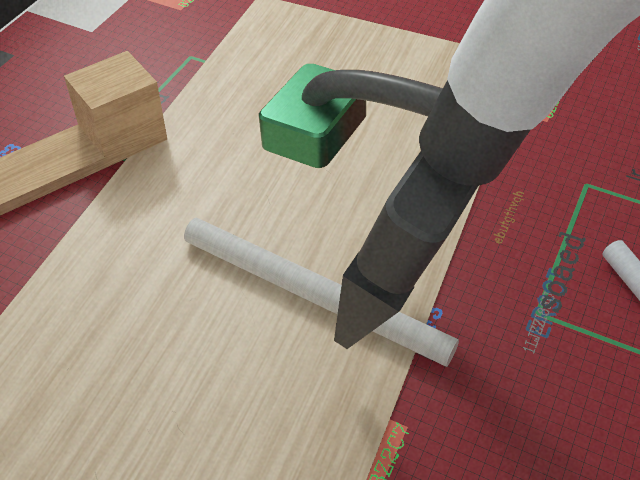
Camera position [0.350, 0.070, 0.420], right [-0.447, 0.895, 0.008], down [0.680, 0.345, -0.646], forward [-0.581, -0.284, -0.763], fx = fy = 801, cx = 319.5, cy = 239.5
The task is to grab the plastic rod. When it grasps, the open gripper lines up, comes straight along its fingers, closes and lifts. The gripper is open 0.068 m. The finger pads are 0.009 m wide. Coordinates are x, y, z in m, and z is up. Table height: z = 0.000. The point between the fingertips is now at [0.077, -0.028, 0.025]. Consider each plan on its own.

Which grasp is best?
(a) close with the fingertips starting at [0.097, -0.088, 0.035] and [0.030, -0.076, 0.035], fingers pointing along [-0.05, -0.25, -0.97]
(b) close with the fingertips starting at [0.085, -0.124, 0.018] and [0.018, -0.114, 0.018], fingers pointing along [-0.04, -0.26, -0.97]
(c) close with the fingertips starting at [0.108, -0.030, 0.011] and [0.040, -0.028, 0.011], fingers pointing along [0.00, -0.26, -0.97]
(c)

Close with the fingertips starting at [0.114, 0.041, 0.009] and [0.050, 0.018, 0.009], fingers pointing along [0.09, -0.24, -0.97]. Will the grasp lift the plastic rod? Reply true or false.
false

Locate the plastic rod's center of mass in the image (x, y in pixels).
[314, 287]

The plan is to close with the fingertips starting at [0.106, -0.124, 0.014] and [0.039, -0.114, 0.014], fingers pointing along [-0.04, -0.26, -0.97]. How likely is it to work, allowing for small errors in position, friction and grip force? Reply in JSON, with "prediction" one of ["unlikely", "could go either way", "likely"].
{"prediction": "could go either way"}

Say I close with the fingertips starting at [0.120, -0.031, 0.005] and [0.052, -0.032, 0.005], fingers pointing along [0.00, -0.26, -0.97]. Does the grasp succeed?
Yes.

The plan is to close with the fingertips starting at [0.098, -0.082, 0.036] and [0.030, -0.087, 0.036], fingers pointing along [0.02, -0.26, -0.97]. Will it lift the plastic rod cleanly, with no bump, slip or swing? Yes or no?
No
